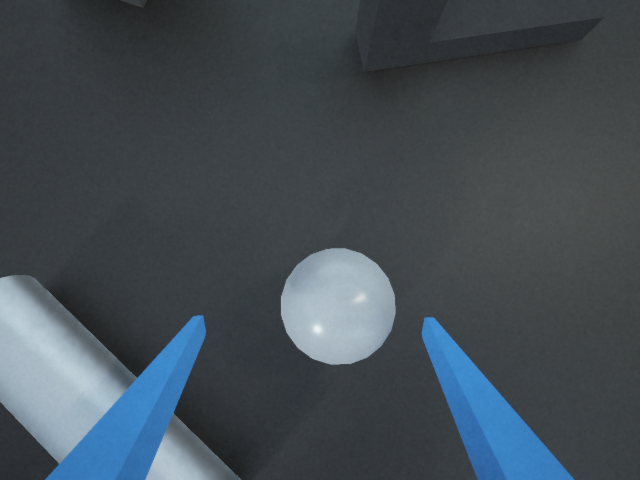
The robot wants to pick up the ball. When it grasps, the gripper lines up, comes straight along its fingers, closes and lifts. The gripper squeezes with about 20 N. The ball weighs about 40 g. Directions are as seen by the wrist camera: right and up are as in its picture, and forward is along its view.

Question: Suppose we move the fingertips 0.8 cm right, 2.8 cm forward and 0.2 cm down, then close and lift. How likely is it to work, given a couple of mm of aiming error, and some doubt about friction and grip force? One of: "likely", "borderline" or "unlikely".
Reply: likely
